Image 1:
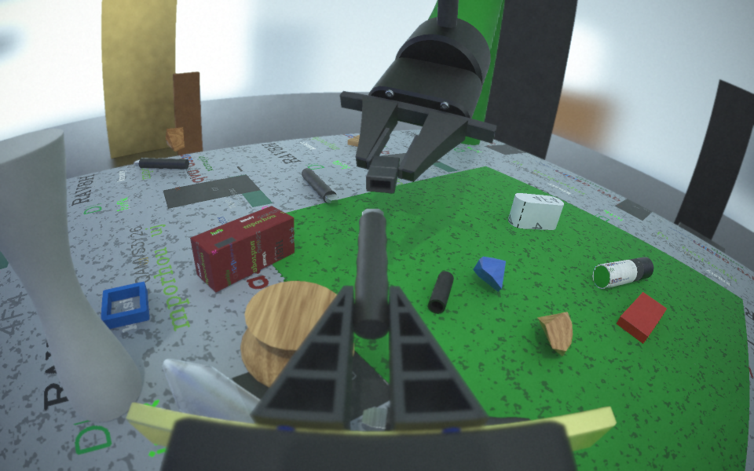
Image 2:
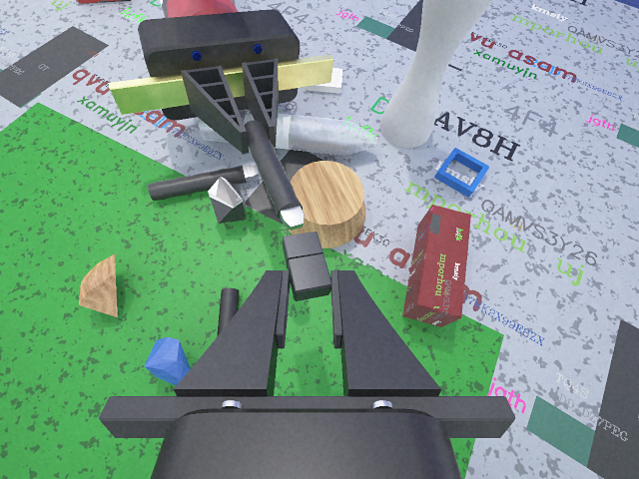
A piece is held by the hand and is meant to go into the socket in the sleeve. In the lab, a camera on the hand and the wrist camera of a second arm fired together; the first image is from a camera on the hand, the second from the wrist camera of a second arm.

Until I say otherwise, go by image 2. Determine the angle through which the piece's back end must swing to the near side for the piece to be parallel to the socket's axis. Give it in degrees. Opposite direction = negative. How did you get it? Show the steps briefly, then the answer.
Tip at [296, 226]
50 mm back along its center line: [262, 151]
If it were straight, that would be at [276, 148]
The difference has a component of 1.9 px to the near side
At about 1.52 px/mm, that's 1.9 / 1.52 = 1.2 mm
Its back end leans asin(1.2 / 50) = 1° that way, so its tip points to the far side
=> -1
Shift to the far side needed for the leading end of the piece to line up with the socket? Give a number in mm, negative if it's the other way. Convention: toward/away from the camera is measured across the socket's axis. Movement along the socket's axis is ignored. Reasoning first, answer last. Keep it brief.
Image 2: tip at [296, 226], socket at [299, 239]
Image 1: tip at [372, 211], socket at [380, 184]
Let g be the gap along the axis, d the offset away from image 2's camera, and s the offset to the right in image 2
s ≈ 0.3 mm
In image 2 it looks 5.5 mm out along the axis: 0.85 g - 0.53 d = 5.5
In image 1 it looks 12.6 mm out along the axis: 0.49 g + 0.87 d + 0.05 s = 12.6
Solving: g = 11.5 mm, d = 8.0 mm
=> -8.0
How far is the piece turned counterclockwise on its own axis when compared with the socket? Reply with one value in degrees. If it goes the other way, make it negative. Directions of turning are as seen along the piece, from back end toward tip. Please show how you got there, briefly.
Across its tip, its midline runs from [290, 228] to [303, 225]
Matched to the socket, that would run from [290, 228] to [303, 225]
So it's rolled about 0°
=> 0
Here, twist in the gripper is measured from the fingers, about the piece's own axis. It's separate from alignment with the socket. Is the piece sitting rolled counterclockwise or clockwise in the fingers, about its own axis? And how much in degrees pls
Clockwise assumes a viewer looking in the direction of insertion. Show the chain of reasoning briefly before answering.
Across its tip, its midline runs from [290, 228] to [303, 225]
Square in the fingers, that would run from [290, 228] to [303, 225]
So it's rolled about 0°
=> 0 degrees
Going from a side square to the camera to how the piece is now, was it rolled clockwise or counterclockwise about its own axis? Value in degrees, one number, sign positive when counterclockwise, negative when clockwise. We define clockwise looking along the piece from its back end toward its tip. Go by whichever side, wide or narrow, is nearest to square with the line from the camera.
16
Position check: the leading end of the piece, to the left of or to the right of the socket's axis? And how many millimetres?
Right, 0.3 mm
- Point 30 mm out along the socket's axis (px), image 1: [370, 220]
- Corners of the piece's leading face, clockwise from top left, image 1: [366, 208], [379, 208], [379, 213], [366, 213]
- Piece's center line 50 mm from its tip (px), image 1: [371, 289]
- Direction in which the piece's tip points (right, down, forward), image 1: [0.00, -0.60, 0.80]
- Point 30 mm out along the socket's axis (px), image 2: [285, 183]
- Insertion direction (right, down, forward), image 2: [0.24, 0.82, -0.51]
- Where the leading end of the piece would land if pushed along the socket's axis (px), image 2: [302, 248]
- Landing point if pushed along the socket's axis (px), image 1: [376, 198]
